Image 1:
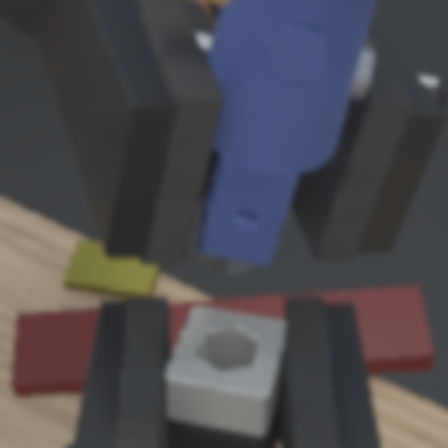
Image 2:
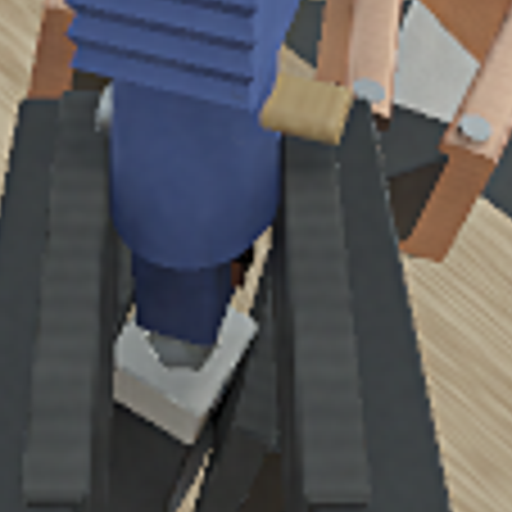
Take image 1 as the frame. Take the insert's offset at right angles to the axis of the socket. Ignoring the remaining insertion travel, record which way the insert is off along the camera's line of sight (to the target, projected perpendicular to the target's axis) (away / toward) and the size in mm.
Away, 3.6 mm
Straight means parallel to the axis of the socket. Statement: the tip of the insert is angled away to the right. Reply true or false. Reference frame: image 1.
false
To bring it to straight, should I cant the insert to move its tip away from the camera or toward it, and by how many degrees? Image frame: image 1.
Tip toward the camera, 3°
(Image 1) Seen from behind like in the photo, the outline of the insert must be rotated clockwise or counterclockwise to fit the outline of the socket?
clockwise
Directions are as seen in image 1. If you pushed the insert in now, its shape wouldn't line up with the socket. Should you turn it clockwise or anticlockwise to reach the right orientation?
Turn it clockwise.
